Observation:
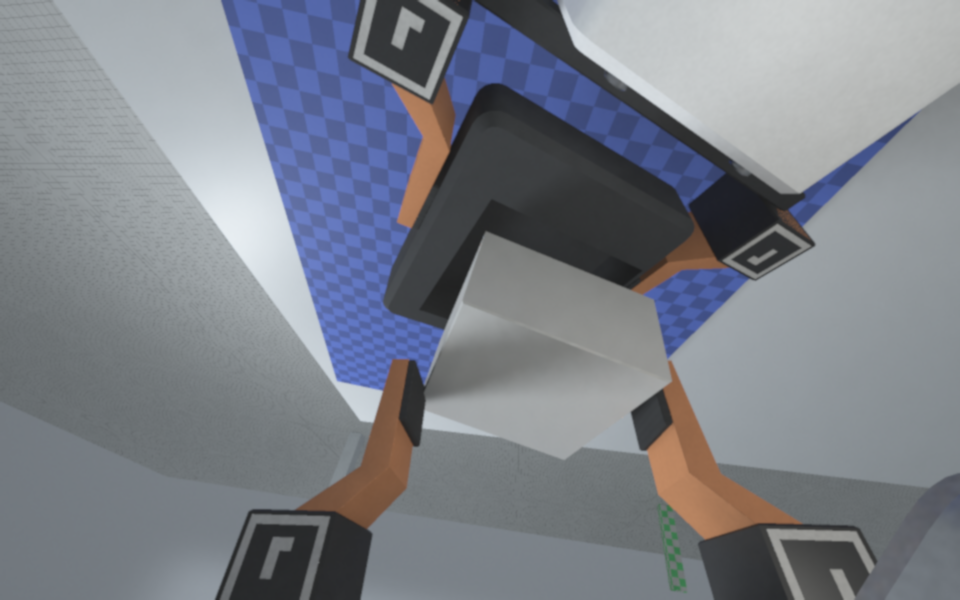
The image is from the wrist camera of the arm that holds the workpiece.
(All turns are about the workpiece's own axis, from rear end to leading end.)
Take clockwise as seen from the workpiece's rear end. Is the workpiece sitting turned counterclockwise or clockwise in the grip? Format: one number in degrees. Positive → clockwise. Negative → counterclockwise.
21
